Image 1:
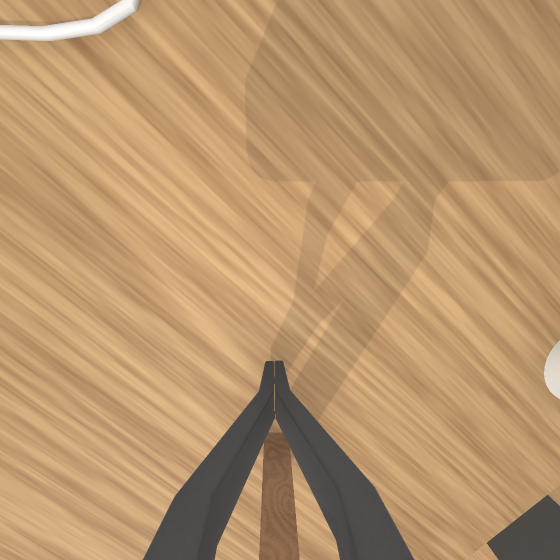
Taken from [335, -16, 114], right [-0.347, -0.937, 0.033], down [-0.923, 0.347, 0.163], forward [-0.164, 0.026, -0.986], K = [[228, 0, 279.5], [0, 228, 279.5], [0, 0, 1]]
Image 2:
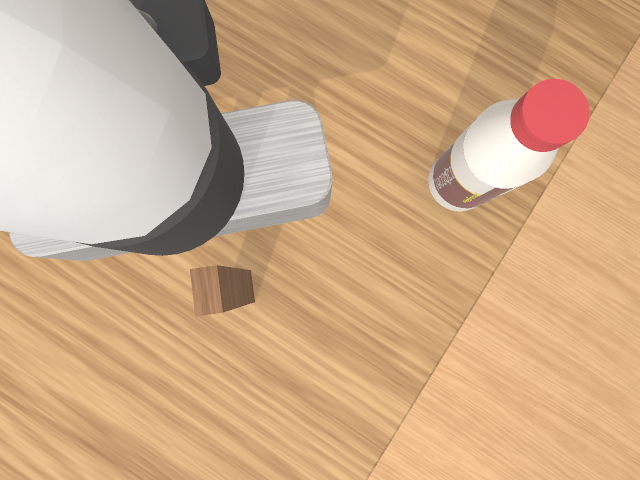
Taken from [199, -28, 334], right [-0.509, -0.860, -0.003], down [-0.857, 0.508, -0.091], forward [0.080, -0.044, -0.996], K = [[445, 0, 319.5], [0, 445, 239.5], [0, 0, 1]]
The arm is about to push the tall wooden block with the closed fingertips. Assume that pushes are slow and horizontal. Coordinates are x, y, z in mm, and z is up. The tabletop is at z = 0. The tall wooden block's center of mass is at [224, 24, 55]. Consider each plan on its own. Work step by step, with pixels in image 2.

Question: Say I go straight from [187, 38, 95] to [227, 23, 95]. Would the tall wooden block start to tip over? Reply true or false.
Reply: Center of mass: [228, 288]
Path: [223, 364] to [211, 282]
The push is 95 mm up, and the edge of the base is 12 mm past the center of mass.
Tipping takes table friction over about 0.1, and most tables have more.
Answer: true

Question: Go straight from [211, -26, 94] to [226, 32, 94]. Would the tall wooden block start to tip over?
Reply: Center of mass: [228, 288]
Path: [306, 262] to [197, 293]
The push is 94 mm up, and the edge of the base is 7 mm past the center of mass.
Tipping takes table friction over about 0.1, and most tables have more.
Answer: Yes.
